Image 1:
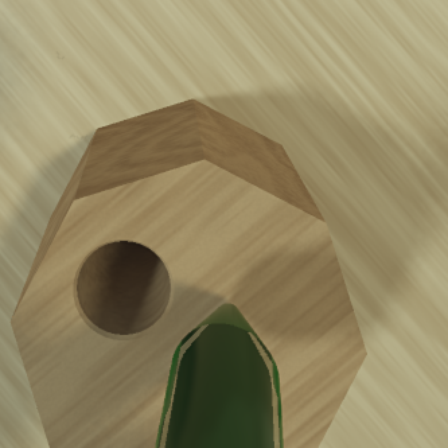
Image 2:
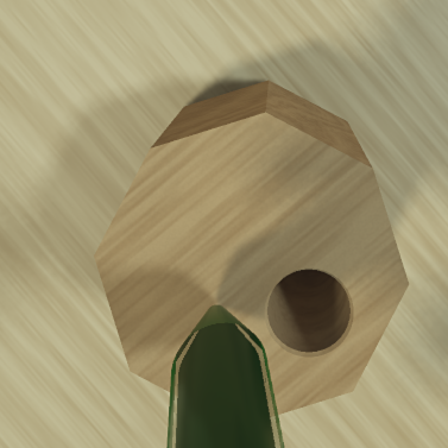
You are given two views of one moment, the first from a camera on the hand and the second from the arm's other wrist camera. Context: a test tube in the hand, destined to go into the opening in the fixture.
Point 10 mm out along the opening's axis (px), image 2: (311, 336)

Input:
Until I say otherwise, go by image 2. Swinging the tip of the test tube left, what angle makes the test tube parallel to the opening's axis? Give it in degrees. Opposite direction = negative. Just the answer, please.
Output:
-9
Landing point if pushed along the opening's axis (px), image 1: (226, 300)

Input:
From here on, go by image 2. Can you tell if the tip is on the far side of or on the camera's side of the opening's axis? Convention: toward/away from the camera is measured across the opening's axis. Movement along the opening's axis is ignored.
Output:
Camera's side

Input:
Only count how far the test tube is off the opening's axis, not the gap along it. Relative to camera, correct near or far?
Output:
Far
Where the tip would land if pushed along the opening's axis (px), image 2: (218, 302)
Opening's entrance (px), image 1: (123, 289)
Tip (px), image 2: (216, 314)
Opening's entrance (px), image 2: (309, 312)
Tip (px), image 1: (228, 314)
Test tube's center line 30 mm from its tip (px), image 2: (222, 403)
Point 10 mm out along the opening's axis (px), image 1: (120, 316)
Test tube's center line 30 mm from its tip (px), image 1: (222, 415)
